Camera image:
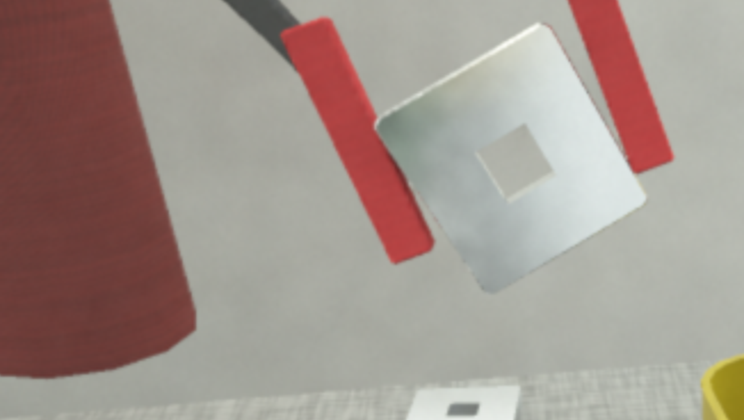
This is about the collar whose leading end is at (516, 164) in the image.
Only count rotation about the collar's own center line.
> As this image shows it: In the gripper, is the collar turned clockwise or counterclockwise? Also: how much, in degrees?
counterclockwise, 9°
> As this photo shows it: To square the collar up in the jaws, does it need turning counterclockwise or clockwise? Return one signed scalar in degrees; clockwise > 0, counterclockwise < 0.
+9
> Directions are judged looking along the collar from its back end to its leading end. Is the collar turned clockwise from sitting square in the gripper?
yes
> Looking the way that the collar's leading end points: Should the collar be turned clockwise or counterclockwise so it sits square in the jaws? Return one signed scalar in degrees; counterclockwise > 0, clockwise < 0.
+9
